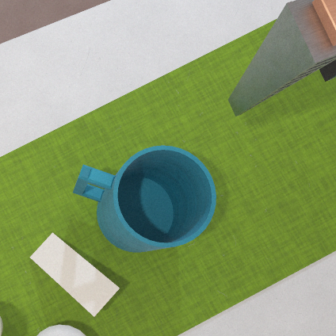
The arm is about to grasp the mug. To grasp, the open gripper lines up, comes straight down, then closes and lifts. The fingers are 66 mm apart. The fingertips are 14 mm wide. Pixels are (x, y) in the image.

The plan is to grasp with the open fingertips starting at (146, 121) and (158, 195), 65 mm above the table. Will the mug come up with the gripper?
Yes.
